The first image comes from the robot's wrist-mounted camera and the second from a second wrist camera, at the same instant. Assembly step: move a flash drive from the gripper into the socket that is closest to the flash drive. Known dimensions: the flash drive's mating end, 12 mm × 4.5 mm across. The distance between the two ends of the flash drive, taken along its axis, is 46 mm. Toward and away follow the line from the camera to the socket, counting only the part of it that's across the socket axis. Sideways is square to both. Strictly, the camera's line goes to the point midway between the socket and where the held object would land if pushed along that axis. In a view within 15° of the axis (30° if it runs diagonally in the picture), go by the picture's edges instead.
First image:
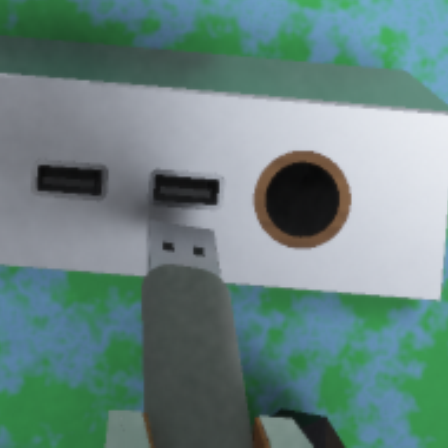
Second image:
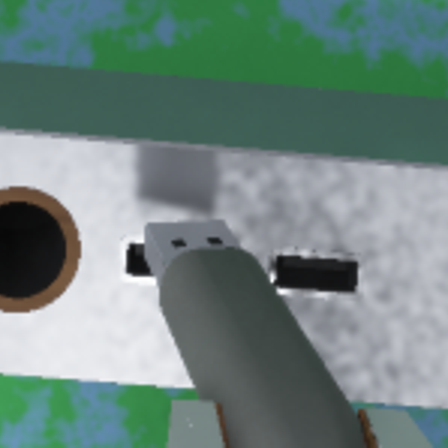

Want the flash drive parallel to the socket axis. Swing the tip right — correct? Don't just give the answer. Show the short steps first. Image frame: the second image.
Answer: Tip at [184, 237]
30 mm back along its center line: [262, 385]
If it were straight, that would be at [223, 430]
The difference has a component of 47.5 px right
At about 8.82 px/mm, that's 47.5 / 8.82 = 5.4 mm
Its rear end leans asin(5.4 / 30) = 10° that way, so its tip points left
Final answer: yes
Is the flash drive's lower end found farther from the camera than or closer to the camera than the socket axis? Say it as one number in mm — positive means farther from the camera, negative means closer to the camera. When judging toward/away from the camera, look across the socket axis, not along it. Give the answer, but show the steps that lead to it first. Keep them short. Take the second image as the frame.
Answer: The second image: tip at [184, 237], socket at [167, 261]
The first image: tip at [180, 234], socket at [186, 189]
Let g be the gap along the axis, d the offset away from the second image's camera, and s the offset to the right in the second image
s ≈ 3.1 mm
In the second image it looks -2.4 mm out along the axis: 0.61 g + 0.8 d - 0.01 s = -2.4
In the first image it looks 6.1 mm out along the axis: 0.54 g - 0.82 d - 0.16 s = 6.1
Solving: g = 3.6 mm, d = -5.7 mm
Final answer: -5.7
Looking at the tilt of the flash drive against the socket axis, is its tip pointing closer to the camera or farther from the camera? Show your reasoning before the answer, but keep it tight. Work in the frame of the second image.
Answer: Tip at [184, 237]
30 mm back along its center line: [262, 385]
If it were straight, that would be at [223, 430]
The difference has a component of 31.3 px closer to the camera
At about 8.87 px/mm, that's 31.3 / 8.87 = 3.5 mm
Its rear end leans asin(3.5 / 30) = 7° that way, so its tip points farther from the camera
Final answer: farther
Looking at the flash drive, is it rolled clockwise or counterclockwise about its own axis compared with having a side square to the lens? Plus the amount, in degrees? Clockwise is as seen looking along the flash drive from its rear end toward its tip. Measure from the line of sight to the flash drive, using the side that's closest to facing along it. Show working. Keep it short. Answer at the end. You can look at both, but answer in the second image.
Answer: Across its tip, its midline runs from [144, 239] to [224, 235]
Square to the camera, that would run from [149, 263] to [218, 212]
So it's rolled about 32° clockwise
Final answer: 32° clockwise
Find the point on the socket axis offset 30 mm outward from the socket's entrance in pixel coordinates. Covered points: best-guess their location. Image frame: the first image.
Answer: [234, 310]
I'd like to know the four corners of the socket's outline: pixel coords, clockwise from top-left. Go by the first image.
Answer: [155, 174], [219, 179], [217, 205], [152, 200]
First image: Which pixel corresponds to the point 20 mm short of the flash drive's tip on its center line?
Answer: [189, 335]
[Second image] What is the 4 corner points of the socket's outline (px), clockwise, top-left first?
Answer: [127, 241], [210, 248], [207, 281], [124, 275]
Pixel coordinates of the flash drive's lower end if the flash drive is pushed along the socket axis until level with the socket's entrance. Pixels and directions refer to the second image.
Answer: [180, 220]
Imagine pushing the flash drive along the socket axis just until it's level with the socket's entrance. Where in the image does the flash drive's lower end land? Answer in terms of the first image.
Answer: [175, 222]
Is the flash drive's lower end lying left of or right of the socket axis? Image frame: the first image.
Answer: left
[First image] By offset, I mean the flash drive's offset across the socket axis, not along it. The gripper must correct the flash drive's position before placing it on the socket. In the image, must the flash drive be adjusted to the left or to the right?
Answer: To the right
